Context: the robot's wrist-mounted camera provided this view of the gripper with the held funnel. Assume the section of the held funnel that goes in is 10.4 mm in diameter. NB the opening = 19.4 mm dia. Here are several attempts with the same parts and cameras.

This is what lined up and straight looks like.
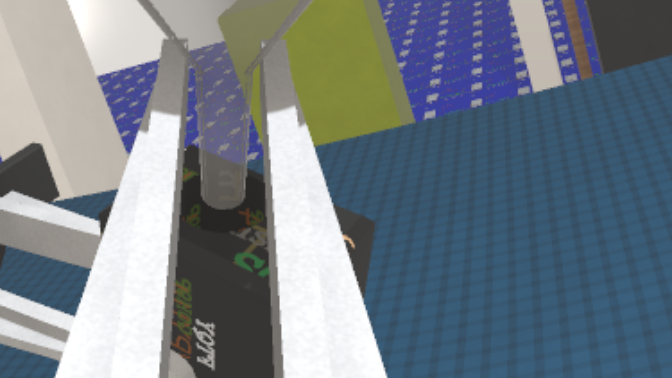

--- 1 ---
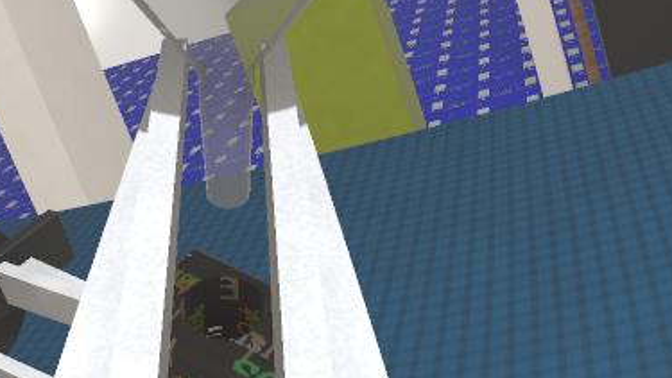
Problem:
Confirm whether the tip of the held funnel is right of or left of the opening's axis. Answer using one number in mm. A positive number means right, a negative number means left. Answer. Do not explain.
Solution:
1.3
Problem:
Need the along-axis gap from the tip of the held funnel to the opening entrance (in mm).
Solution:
33.8

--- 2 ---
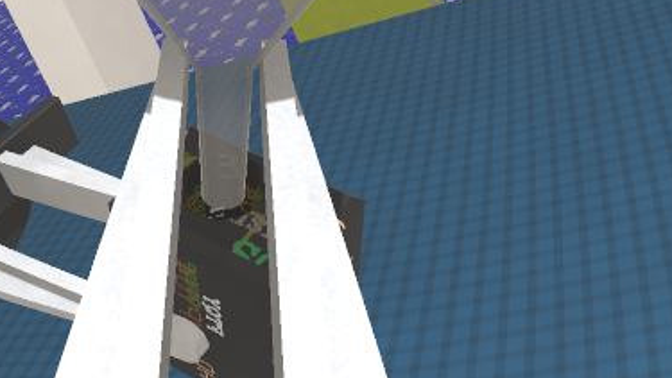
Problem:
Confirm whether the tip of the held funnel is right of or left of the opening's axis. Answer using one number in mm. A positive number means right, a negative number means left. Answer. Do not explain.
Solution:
0.0
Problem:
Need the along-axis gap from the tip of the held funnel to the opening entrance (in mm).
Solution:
8.2

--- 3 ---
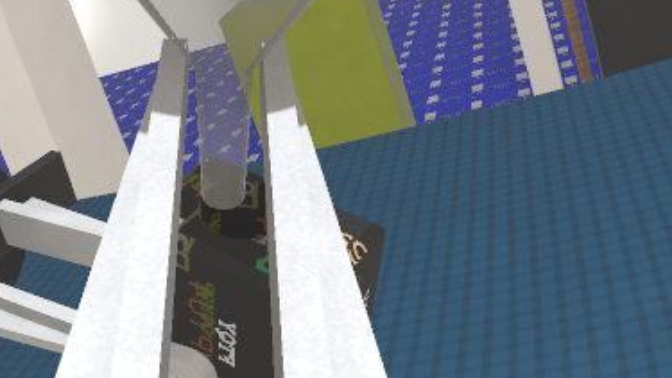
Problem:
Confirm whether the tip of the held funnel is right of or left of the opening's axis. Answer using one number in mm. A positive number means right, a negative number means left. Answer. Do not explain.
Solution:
-4.2
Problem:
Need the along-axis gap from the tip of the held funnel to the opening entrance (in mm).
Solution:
9.9

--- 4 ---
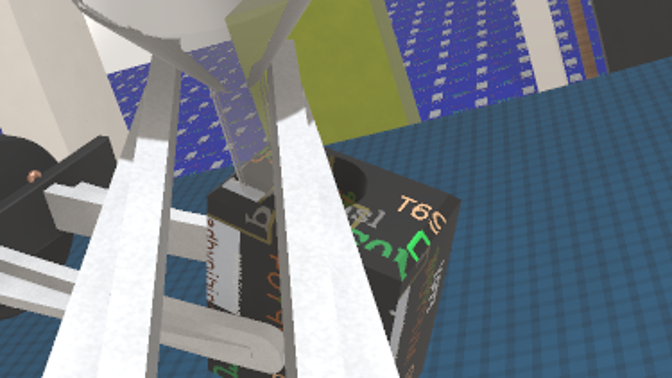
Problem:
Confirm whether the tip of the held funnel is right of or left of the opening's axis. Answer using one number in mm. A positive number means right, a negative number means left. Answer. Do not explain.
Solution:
-12.6
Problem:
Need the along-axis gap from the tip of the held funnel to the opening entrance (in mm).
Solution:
5.7

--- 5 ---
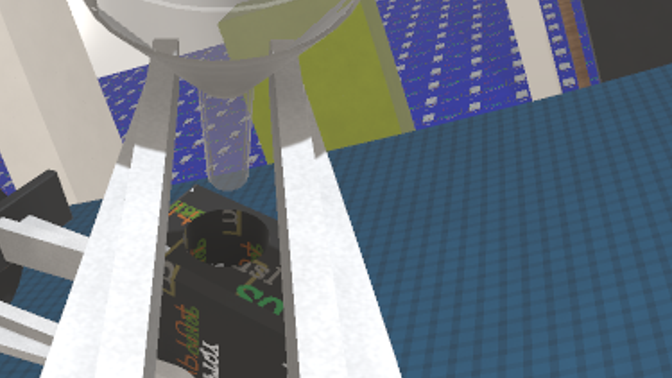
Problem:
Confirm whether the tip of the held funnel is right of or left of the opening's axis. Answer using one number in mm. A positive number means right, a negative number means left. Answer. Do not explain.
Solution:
0.1
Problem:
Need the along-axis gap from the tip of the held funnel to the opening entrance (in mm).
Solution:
21.4

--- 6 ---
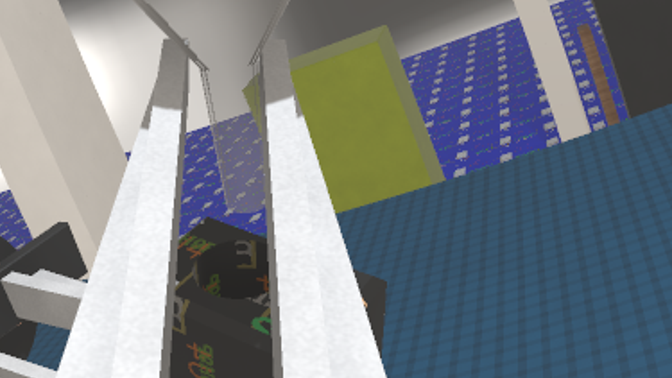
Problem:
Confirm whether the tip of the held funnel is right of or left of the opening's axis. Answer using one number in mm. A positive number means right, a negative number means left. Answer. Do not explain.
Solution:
2.3
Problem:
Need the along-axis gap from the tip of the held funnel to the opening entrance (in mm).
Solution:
18.3

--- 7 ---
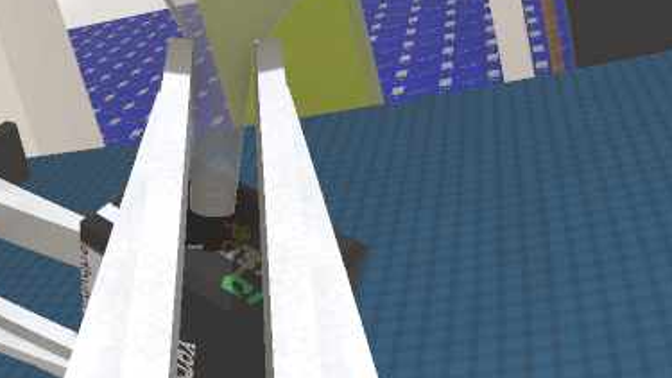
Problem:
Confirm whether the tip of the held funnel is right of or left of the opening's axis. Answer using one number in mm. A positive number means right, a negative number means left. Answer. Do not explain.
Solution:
0.0
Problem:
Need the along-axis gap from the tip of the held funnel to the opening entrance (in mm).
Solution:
1.6
